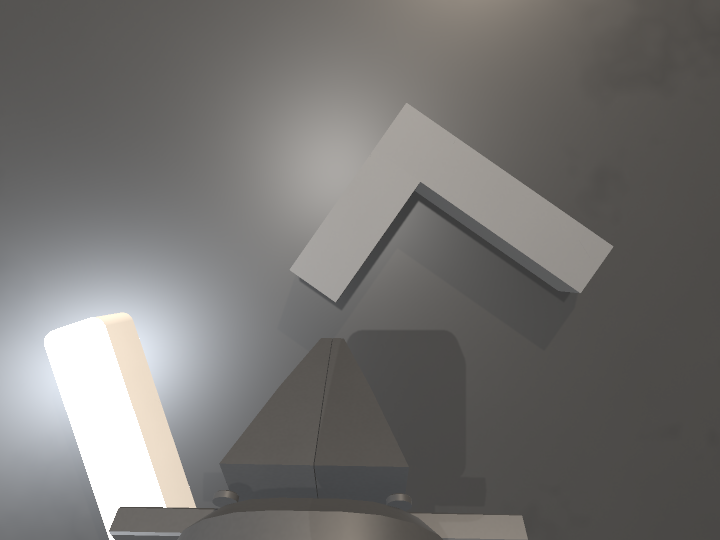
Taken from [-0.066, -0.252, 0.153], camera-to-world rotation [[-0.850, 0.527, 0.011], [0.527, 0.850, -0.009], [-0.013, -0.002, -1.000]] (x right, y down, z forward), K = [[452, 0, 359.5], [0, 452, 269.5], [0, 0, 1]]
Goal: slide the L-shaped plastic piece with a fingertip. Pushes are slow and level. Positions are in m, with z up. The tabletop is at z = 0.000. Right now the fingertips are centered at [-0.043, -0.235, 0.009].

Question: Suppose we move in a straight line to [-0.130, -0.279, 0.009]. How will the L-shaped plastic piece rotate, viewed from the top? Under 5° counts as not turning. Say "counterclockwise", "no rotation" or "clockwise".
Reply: clockwise

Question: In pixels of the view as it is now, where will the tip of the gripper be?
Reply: [494, 92]
